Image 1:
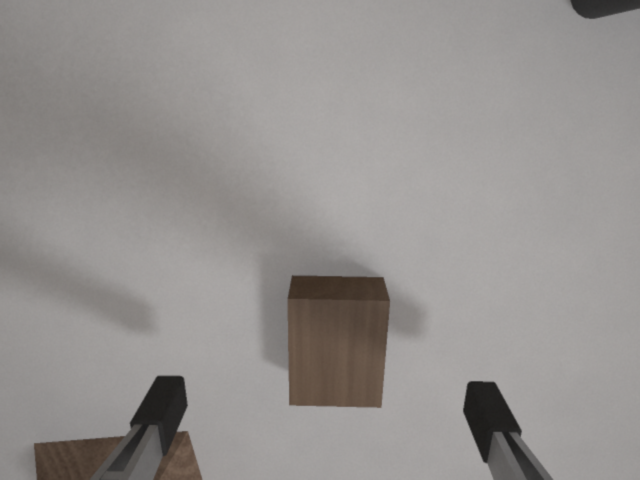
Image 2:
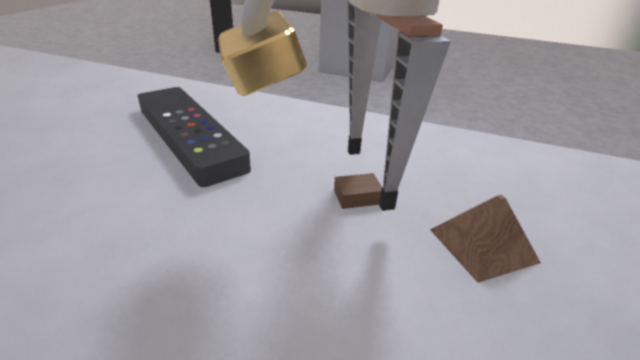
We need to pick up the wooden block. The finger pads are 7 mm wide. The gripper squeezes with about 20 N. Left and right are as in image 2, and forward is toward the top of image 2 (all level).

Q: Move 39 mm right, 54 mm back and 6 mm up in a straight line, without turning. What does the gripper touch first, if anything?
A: Nothing
